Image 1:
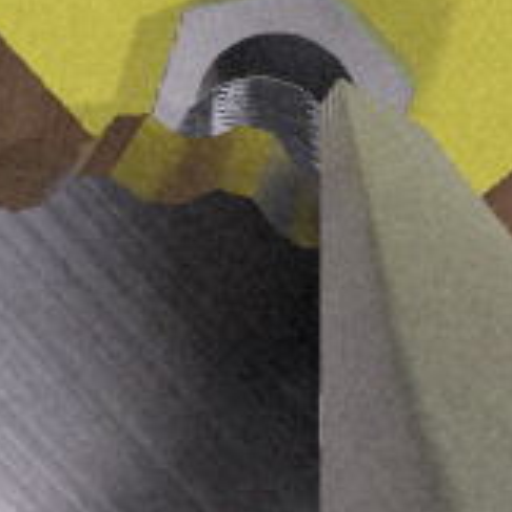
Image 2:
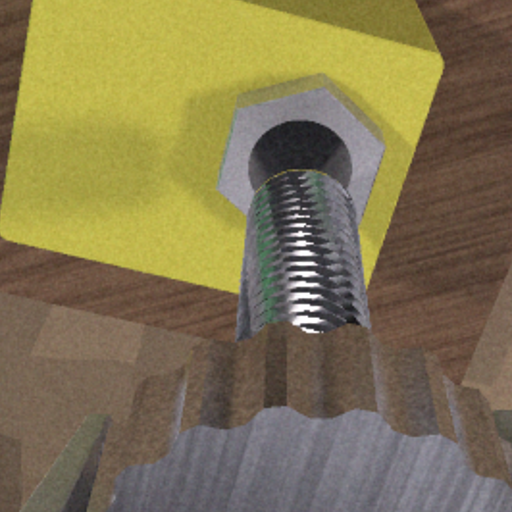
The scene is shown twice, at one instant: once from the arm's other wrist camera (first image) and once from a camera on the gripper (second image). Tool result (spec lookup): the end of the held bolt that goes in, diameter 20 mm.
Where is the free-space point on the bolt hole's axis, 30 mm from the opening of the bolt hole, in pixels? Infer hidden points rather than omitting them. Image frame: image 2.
(301, 236)

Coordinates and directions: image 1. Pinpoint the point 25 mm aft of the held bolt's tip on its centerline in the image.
(237, 225)

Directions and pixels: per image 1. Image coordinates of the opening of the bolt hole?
(277, 113)

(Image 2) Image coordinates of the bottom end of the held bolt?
(301, 216)

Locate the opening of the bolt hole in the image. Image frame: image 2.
(300, 169)

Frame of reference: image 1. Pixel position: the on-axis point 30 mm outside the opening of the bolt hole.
(255, 181)

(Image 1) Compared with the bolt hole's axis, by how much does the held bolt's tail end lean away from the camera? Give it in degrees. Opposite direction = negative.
0

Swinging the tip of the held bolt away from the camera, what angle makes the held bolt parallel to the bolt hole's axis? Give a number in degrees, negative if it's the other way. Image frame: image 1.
0

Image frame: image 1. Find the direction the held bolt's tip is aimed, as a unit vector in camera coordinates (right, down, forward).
[0.14, -0.21, 0.97]

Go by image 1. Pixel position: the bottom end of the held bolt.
(259, 157)

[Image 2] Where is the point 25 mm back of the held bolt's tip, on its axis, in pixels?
(302, 284)

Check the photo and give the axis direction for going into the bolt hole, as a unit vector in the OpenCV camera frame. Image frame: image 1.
[0.14, -0.22, 0.97]

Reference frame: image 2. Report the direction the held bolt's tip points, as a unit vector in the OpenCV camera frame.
[0.01, -0.45, 0.89]

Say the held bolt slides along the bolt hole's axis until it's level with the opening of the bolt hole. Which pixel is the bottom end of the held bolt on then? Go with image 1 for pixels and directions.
(274, 111)

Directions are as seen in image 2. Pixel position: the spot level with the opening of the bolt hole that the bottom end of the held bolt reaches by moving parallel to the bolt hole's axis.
(300, 170)
